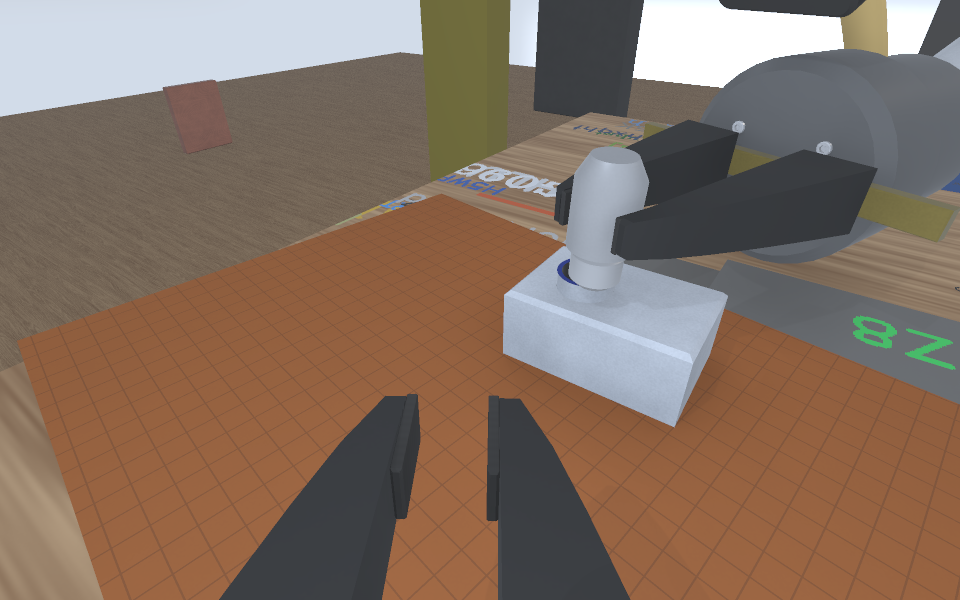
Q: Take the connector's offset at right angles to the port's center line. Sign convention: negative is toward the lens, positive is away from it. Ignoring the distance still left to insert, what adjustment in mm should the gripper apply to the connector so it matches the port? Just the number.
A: 11
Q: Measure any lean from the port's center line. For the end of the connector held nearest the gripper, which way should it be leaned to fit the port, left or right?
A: left
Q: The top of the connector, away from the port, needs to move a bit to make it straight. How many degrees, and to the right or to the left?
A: 2° to the left
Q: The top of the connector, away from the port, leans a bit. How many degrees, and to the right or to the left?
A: 2° to the right
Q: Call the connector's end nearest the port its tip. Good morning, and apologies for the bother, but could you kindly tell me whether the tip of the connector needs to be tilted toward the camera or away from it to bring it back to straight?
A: Toward
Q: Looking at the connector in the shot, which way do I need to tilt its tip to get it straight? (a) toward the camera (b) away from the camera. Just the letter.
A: a
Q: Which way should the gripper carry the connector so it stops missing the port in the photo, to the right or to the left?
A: It should carry it to the left.
